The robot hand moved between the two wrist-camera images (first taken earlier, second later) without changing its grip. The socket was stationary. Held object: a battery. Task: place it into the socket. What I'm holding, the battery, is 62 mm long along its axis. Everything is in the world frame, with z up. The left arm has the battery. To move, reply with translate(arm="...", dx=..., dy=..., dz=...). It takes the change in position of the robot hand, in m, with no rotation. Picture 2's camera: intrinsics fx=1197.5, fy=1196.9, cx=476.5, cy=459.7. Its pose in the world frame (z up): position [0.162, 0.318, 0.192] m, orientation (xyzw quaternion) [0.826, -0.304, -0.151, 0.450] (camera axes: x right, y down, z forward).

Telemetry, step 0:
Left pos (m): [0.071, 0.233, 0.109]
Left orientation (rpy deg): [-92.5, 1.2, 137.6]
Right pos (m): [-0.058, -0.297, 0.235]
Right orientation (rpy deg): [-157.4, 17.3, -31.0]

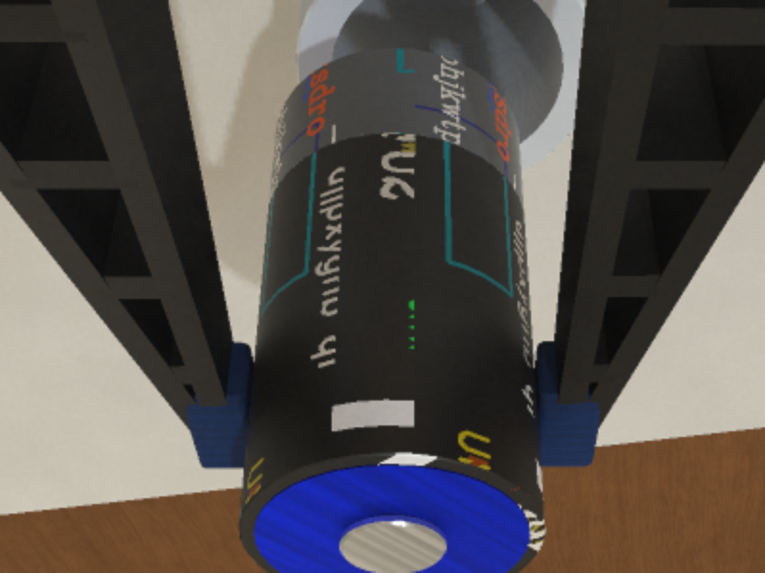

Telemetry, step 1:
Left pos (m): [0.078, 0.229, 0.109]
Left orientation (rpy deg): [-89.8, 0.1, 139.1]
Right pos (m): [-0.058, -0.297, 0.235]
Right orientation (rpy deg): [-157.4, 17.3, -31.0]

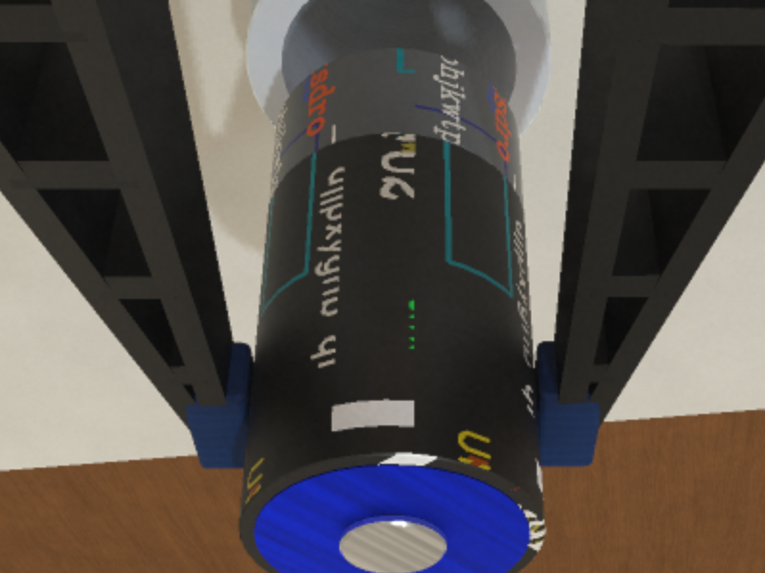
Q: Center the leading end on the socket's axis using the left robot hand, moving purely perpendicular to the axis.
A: translate(arm="left", dx=0.000, dy=0.000, dz=0.000)
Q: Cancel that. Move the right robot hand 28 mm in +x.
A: translate(arm="right", dx=0.028, dy=0.000, dz=0.000)
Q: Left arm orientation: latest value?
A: [-89.8, 0.1, 139.1]
